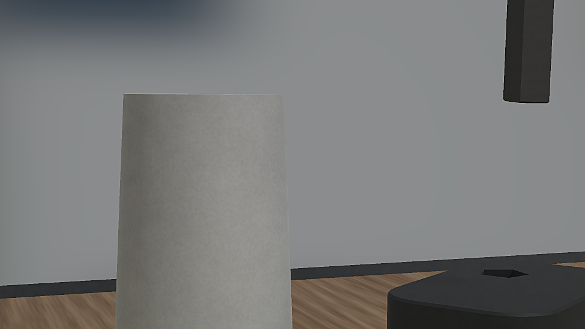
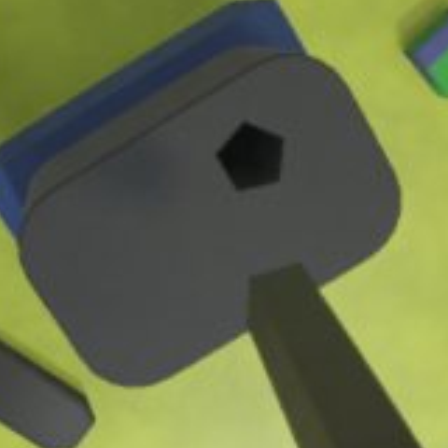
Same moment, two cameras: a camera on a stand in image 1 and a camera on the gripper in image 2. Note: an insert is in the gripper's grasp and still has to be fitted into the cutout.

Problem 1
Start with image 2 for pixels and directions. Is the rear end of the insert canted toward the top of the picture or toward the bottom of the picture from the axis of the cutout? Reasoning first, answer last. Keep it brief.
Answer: Tip at (283, 301)
30 mm back along its center line: (333, 392)
If it were straight, that would be at (338, 377)
The difference has a component of 15.6 px toward the bottom of the picture
At about 8.77 px/mm, that's 15.6 / 8.77 = 1.8 mm
Its rear end leans asin(1.8 / 30) = 3° that way, so its tip points toward the top of the picture
Answer: Down
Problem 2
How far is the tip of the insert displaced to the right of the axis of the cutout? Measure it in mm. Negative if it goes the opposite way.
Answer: -3.1
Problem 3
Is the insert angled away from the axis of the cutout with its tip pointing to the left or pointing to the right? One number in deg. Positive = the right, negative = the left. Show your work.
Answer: Tip at (283, 301)
30 mm back along its center line: (333, 392)
If it were straight, that would be at (338, 377)
The difference has a component of 4.1 px to the left
At about 8.87 px/mm, that's 4.1 / 8.87 = 0.5 mm
Its rear end leans asin(0.5 / 30) = 1° that way, so its tip points to the right
Answer: 1
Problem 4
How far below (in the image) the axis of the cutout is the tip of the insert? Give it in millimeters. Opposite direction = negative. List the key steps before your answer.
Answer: Tip at (283, 301), cutout at (252, 157)
Gap along the axis ≈ 44.5 mm
Pushed straight in, it lands at (231, 233)
Its miss has a component of 76.2 px toward the bottom of the picture
Scale that way ≈ 5.62 px/mm
Offset = 76.2 / 5.62 = 13.6 mm
Answer: 13.6
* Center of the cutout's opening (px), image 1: (502, 273)
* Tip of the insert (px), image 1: (528, 101)
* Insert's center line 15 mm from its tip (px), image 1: (531, 39)
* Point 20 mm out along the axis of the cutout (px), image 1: (504, 196)
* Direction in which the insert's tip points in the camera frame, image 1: [-0.01, 0.99, 0.13]
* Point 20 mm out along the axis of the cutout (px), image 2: (275, 174)
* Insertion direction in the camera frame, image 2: [0.01, -0.33, 0.94]
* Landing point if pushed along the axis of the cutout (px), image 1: (524, 283)
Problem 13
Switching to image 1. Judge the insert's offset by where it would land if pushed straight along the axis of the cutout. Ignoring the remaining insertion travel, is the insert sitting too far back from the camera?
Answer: No.
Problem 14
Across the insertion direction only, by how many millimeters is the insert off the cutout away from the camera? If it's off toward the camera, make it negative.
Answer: -12.9 mm
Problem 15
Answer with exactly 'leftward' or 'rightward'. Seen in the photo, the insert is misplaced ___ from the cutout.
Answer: rightward
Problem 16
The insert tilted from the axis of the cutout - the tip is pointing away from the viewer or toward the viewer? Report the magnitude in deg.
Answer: 3 degrees away
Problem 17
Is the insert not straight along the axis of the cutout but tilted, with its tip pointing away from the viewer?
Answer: Yes
